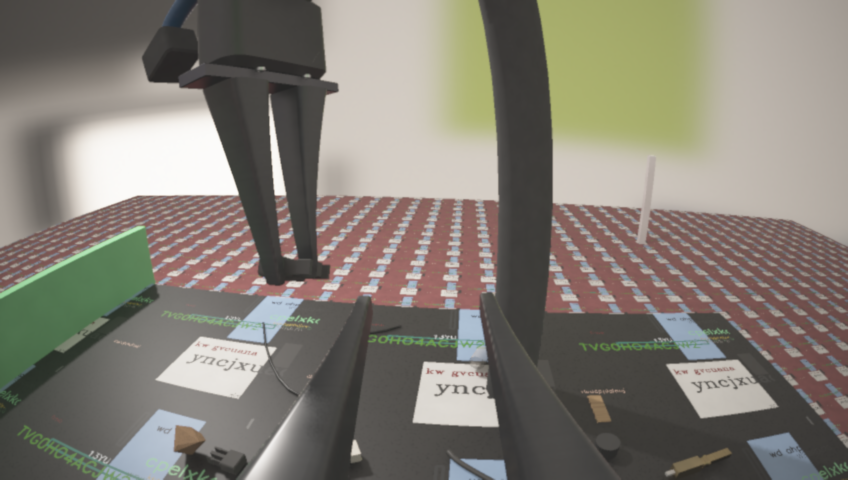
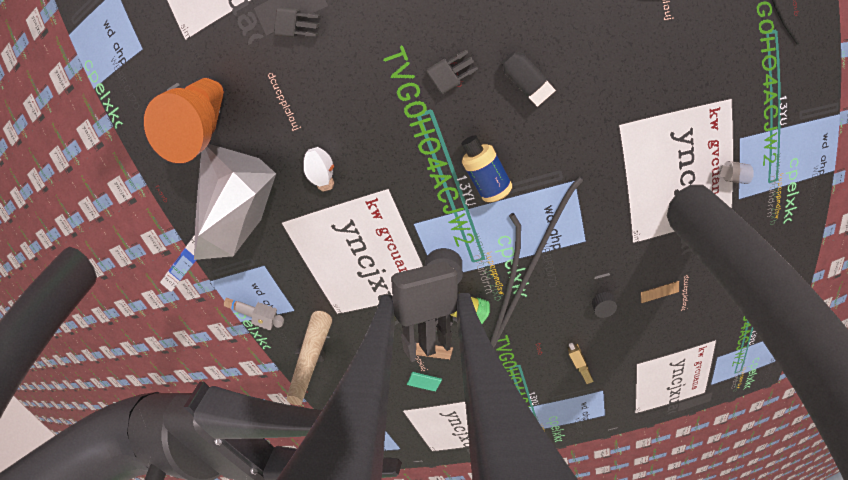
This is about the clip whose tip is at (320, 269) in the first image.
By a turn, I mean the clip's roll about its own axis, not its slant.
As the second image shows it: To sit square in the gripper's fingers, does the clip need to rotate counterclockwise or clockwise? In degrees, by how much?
24° clockwise
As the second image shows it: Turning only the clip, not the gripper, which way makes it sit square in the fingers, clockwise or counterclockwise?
clockwise
